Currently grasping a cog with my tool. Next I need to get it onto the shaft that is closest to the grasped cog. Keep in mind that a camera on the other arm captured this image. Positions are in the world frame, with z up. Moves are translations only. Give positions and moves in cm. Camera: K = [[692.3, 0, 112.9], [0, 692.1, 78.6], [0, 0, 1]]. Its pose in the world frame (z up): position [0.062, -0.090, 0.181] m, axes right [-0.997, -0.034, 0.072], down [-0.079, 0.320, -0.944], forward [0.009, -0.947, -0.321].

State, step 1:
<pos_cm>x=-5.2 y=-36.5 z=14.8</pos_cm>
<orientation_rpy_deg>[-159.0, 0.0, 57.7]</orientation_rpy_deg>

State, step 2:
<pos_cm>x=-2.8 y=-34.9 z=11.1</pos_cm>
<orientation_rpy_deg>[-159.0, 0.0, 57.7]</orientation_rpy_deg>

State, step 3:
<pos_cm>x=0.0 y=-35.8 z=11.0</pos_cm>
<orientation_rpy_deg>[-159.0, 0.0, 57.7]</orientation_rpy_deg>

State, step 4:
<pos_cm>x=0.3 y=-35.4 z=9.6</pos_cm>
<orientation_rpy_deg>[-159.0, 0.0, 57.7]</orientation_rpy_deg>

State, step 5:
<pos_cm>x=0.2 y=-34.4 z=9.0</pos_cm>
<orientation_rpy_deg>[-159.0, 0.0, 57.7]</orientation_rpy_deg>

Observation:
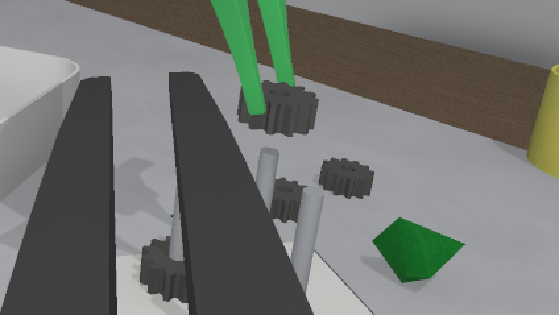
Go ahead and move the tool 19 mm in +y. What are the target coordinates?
x=0.2 y=-32.5 z=9.0
